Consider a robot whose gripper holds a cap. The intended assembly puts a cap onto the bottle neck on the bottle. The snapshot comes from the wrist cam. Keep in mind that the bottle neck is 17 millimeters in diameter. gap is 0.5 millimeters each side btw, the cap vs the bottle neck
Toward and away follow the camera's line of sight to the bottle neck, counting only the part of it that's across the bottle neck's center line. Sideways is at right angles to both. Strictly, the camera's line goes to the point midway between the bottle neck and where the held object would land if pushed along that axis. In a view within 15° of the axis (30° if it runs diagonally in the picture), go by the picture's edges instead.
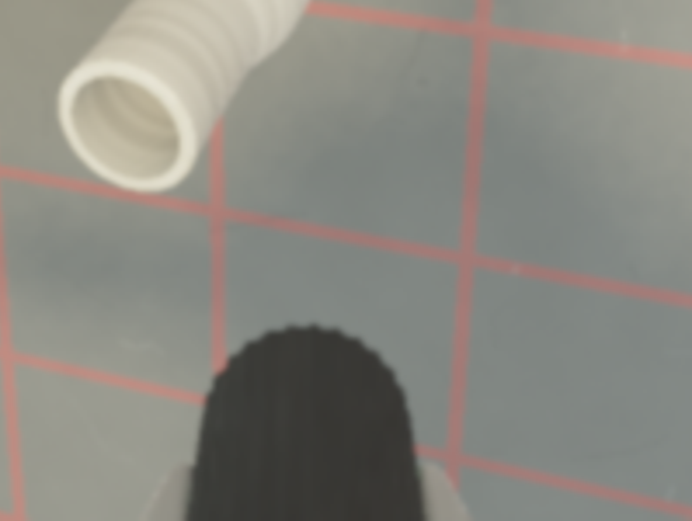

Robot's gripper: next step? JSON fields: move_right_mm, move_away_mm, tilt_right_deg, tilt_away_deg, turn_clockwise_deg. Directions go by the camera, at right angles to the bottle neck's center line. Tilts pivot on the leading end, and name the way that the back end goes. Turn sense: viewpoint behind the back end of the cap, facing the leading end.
{"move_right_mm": -31.4, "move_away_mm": -10.3, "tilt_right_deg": -10, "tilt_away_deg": 24, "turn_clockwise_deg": 0}
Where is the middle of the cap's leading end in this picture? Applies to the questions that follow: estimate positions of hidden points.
[305, 429]
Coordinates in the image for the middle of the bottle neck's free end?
[124, 128]
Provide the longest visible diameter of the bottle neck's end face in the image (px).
151
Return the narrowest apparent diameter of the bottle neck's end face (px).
108
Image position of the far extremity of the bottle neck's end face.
[103, 178]
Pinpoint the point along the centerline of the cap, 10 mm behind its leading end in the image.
[305, 504]
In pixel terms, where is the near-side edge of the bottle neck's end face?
[146, 75]
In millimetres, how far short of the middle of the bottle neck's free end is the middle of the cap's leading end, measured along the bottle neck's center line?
11 mm
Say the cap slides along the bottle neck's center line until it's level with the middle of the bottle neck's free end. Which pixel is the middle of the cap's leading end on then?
[338, 336]
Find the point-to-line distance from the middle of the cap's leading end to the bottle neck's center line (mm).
33
